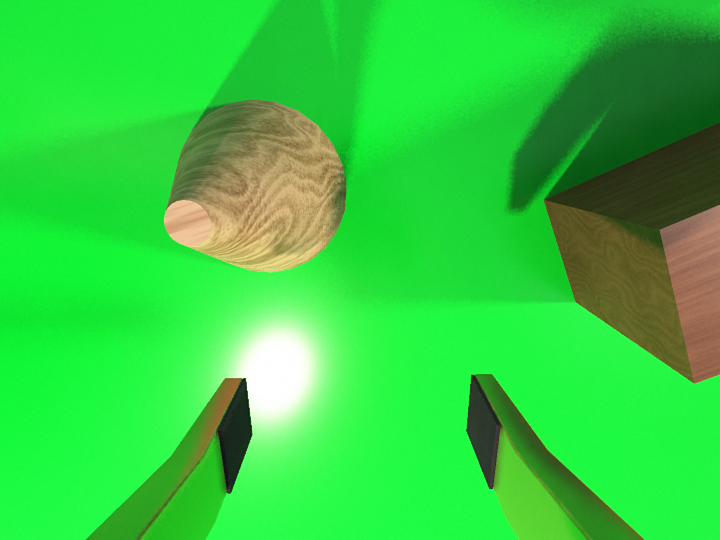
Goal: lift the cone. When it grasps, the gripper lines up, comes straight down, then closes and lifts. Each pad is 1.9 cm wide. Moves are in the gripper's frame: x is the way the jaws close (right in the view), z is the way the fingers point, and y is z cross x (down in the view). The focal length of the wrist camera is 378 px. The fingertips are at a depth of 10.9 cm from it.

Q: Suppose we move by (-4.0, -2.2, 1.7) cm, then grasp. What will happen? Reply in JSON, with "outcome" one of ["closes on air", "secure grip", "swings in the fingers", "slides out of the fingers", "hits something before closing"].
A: {"outcome": "closes on air"}

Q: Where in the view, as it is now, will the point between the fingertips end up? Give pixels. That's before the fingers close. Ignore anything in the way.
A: (229, 312)

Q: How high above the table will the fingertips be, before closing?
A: 5.1 cm
